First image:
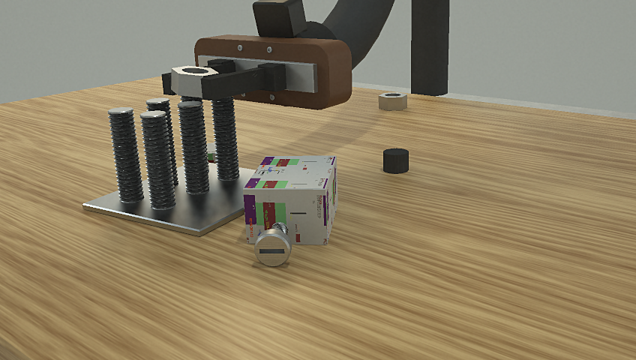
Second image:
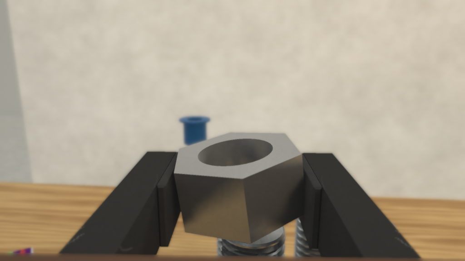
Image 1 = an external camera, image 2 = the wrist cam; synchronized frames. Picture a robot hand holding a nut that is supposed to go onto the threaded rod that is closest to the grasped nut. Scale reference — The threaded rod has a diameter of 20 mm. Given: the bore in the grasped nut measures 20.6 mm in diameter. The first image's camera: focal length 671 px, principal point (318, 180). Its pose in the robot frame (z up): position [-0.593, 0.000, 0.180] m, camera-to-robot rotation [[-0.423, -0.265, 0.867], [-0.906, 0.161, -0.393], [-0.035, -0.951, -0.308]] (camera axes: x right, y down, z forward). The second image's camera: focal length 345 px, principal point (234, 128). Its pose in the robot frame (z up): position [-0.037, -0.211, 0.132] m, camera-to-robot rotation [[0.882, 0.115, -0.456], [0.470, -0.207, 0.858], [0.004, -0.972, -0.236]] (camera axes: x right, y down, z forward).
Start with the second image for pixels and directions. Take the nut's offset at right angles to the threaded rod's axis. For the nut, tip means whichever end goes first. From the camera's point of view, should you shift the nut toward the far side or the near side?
The far side
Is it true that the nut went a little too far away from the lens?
No
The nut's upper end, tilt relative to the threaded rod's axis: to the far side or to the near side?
near side
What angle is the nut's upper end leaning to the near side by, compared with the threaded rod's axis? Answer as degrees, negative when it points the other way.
3
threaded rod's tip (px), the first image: (189, 103)
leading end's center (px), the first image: (194, 92)
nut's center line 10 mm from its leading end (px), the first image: (195, 79)
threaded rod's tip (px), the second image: (252, 227)
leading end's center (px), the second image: (242, 206)
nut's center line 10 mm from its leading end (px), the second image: (238, 174)
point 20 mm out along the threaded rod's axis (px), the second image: (254, 164)
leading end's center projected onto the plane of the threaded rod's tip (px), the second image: (242, 233)
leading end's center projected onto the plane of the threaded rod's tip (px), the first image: (195, 102)
